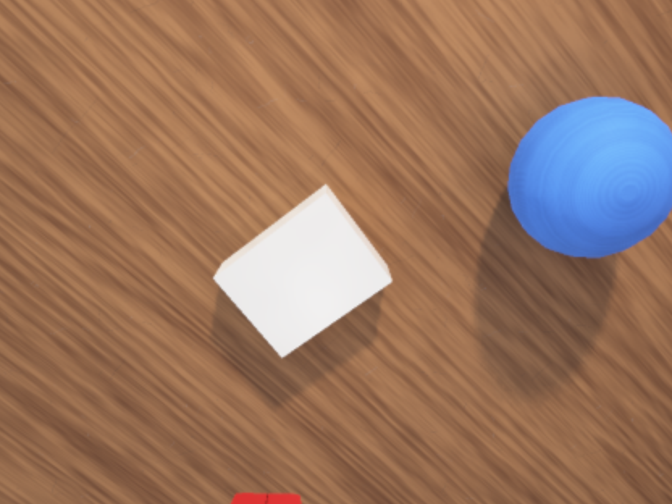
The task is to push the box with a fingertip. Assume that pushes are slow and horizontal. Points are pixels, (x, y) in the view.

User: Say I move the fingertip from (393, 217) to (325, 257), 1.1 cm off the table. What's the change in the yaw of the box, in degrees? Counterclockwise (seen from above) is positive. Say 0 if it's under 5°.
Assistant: 0
